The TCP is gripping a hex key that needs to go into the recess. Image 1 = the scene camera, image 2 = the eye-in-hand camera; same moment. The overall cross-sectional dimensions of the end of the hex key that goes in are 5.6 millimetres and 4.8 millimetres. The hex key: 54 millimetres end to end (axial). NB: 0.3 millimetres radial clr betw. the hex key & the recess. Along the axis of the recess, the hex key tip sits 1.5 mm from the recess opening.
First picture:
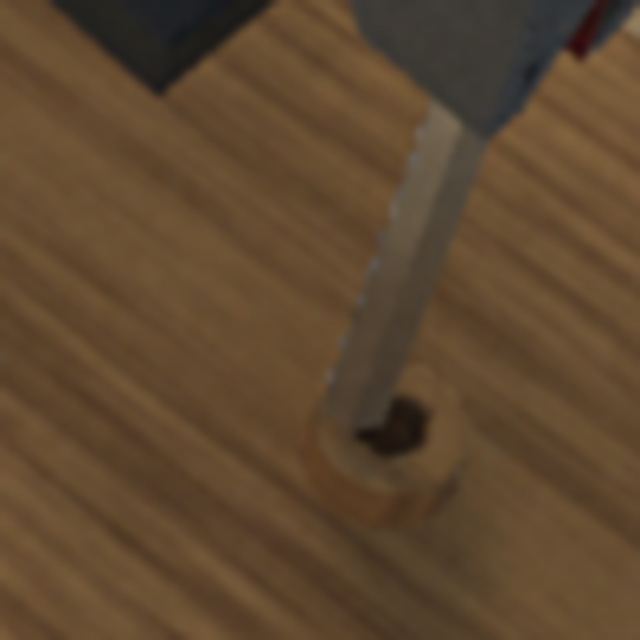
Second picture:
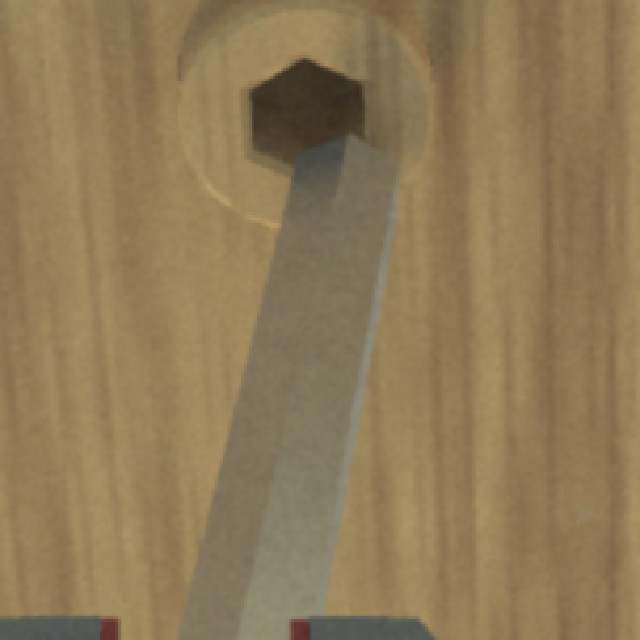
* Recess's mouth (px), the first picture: (391, 422)
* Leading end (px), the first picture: (354, 405)
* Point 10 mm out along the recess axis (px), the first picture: (412, 352)
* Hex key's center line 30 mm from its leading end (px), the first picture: (447, 154)
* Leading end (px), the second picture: (348, 181)
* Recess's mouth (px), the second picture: (307, 120)
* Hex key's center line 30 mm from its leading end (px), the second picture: (269, 546)
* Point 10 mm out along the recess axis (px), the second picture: (313, 220)
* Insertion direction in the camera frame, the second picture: [-0.02, -0.49, 0.87]
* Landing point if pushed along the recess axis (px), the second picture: (347, 167)
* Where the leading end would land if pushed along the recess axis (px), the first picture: (351, 415)
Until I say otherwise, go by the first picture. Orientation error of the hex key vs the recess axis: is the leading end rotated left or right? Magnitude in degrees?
Left, 3°
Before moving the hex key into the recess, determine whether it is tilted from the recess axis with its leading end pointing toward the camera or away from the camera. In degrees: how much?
Toward, 8°
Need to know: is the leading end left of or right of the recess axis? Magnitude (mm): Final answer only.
Left, 3.1 mm
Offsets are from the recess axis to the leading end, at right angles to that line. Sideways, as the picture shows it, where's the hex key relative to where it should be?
Too far left
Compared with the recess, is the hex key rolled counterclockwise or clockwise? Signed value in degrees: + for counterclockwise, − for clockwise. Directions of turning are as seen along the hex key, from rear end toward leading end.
-4
